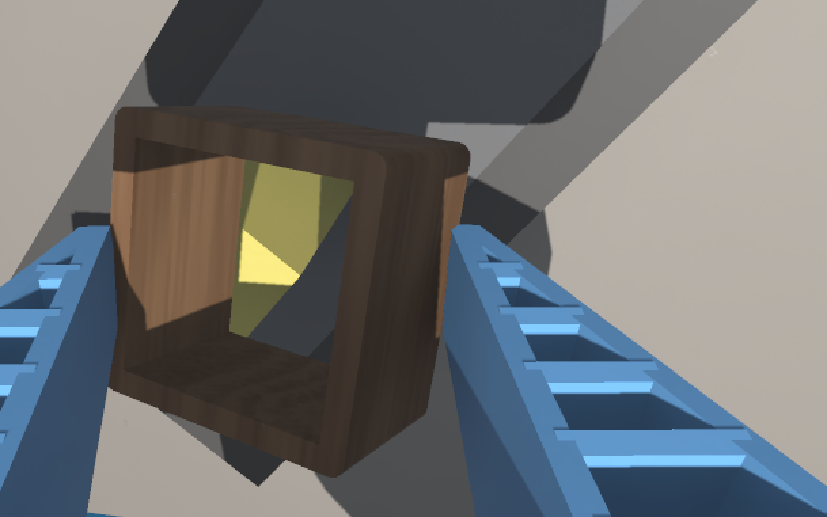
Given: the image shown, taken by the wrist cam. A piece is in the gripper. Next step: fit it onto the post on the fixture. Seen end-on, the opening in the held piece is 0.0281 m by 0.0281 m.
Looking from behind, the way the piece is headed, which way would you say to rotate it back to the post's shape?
Clockwise.
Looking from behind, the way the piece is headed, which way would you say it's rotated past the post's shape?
Counterclockwise.
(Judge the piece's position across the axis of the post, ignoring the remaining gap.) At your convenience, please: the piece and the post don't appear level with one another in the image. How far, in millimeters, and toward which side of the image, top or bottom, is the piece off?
Toward the top, 10.3 mm
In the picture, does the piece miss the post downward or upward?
It misses upward in the picture.
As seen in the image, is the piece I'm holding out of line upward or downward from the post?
upward
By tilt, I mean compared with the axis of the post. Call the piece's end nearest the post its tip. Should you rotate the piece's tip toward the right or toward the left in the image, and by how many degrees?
Toward the left, 17.4°
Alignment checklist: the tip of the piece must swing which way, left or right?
left
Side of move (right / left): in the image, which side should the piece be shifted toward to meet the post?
Left
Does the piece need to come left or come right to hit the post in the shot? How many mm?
Left, 19.5 mm
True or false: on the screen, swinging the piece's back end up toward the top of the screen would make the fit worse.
True
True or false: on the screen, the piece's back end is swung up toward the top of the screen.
True
